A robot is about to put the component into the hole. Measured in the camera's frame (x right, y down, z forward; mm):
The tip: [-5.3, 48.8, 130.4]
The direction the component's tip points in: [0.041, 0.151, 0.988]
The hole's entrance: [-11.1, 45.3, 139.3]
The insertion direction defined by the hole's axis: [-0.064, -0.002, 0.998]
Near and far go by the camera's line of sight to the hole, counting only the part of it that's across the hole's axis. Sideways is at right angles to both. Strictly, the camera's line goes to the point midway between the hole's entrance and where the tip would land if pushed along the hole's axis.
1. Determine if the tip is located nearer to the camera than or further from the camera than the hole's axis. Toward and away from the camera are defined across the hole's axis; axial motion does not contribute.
further
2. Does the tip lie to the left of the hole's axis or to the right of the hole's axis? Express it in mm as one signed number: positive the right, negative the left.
+5.2
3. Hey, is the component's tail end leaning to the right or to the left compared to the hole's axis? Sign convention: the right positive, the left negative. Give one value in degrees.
-6
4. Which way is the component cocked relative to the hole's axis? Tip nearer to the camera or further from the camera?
further
